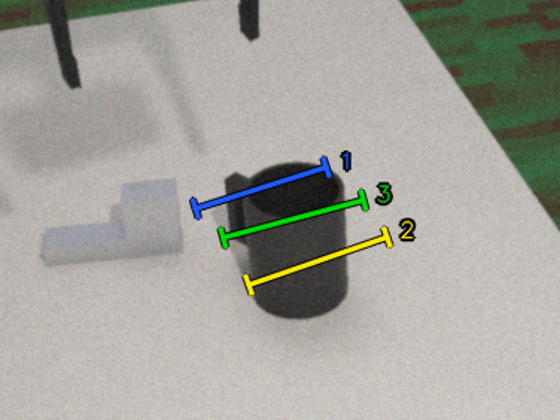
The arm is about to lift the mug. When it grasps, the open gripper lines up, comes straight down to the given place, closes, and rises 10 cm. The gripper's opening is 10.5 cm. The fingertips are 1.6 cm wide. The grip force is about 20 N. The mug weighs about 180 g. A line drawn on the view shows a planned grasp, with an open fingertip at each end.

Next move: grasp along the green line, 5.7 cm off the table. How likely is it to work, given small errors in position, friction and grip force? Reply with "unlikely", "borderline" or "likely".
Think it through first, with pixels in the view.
Open fingertips: (223, 237) and (363, 200)
Way in: clear.
The fingers overlap it by 2.9 cm from their tips.
Width at the pads: 6.9 cm
Once gripped, the pads press on it head-on.
Weight: about 180 g
Center of mass: (290, 243), 0.4 cm horizontally from the middle of where it's gripped
The pads can hold that.
Answer: likely
